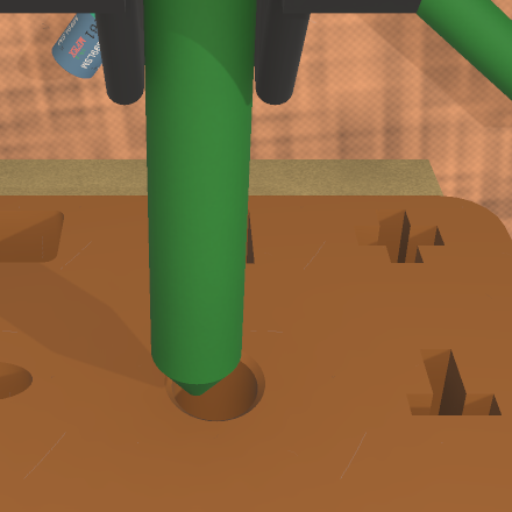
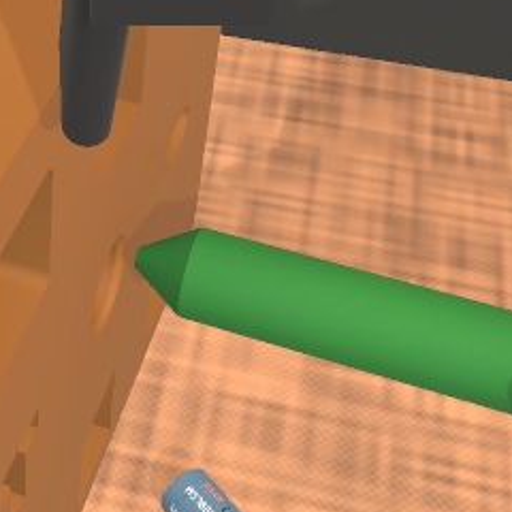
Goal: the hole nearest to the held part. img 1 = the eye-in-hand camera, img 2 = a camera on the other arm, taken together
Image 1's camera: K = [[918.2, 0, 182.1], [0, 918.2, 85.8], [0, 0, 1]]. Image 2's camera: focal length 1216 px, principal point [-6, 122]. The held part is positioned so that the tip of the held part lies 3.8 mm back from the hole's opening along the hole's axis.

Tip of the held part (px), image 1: [196, 388]
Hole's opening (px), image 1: [214, 380]
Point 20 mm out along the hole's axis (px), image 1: [216, 302]
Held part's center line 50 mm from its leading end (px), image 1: [198, 166]
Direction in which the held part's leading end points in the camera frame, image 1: [0.00, 0.87, 0.49]
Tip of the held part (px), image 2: [137, 256]
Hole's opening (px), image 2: [109, 285]
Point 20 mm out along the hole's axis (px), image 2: [217, 316]
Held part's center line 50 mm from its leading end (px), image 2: [423, 337]
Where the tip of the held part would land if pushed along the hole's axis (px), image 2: [117, 251]
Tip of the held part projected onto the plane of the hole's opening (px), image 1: [195, 402]

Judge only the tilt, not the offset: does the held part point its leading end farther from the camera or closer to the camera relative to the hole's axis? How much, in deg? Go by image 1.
0 degrees

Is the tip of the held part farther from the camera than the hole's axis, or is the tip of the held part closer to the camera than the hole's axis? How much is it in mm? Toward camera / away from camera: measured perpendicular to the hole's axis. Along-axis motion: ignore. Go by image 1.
Closer, 5 mm

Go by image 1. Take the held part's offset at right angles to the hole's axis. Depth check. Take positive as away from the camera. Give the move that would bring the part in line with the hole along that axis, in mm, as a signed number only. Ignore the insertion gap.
+5
